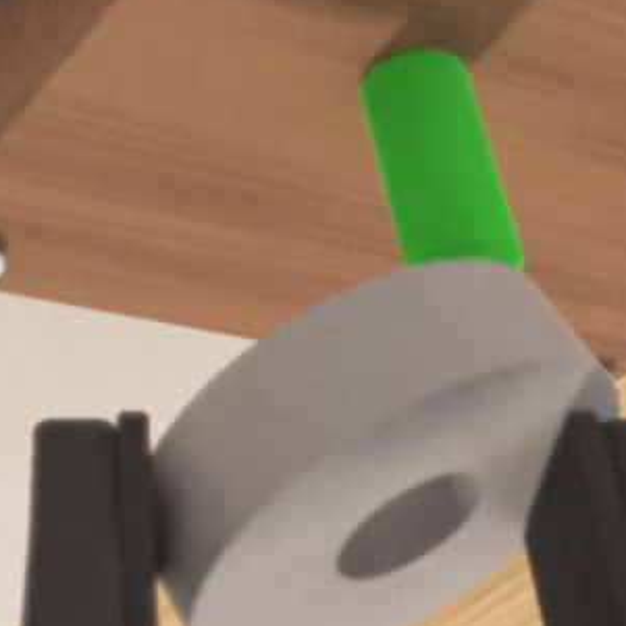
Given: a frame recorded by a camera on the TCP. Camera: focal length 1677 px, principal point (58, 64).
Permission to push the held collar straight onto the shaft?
Not yet. Swing the held collar's rear end 20 deg to the left and 2 deg away from the viewer, pivoting on its leading end. Move the held collar 10 mm to the right and 6 mm away from the viewer. Then guide it straight on.
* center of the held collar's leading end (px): (340, 421)
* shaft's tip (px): (468, 279)
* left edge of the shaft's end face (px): (421, 290)
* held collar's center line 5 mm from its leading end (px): (382, 484)
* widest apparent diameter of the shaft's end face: 97 px
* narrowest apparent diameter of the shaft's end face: 45 px
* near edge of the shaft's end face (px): (464, 257)
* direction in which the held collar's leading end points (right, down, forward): [-0.41, -0.64, 0.65]
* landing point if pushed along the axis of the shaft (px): (307, 271)
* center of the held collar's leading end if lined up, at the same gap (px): (510, 425)
